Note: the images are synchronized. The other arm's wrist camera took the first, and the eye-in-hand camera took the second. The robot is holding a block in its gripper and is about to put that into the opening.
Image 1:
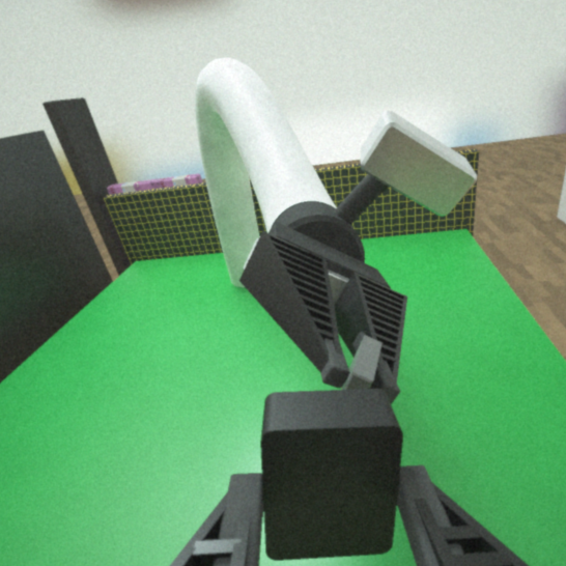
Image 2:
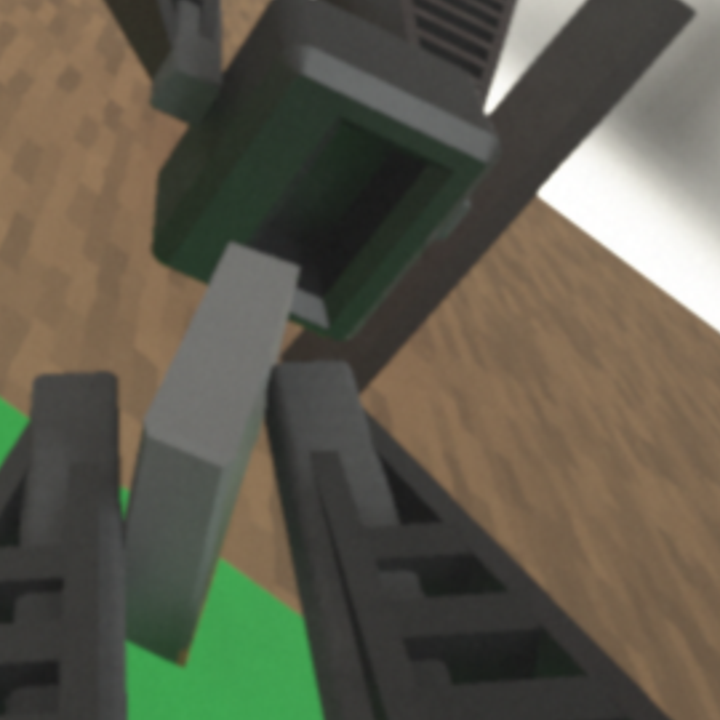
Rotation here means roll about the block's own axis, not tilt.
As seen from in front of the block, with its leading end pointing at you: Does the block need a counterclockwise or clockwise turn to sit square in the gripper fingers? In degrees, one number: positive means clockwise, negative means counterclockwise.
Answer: 10.3
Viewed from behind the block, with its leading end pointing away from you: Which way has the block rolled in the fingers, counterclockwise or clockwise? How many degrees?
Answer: clockwise, 10.3 degrees
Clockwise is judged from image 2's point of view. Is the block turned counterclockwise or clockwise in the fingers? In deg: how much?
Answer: clockwise, 10.3 degrees
